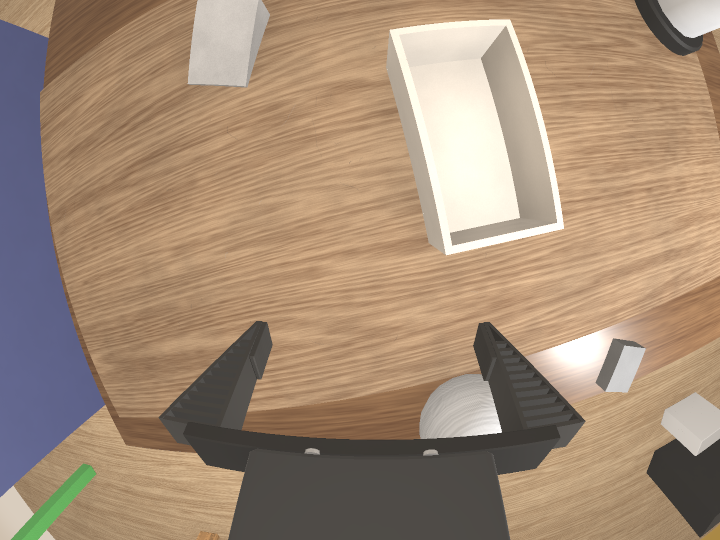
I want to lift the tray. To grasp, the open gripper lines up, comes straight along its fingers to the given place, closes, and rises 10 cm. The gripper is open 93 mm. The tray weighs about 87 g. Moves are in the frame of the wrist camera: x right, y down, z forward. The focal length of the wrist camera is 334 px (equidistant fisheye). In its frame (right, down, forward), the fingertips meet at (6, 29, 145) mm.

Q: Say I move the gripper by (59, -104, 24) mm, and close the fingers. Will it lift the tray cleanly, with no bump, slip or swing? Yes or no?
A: Yes
